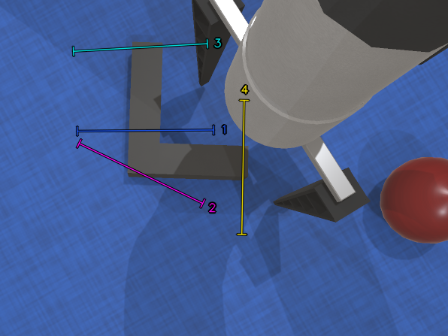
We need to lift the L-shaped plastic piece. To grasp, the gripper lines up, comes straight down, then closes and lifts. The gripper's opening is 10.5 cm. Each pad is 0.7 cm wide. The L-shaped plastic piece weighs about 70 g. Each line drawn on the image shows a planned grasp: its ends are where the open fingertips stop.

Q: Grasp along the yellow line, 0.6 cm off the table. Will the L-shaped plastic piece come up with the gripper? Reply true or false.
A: true
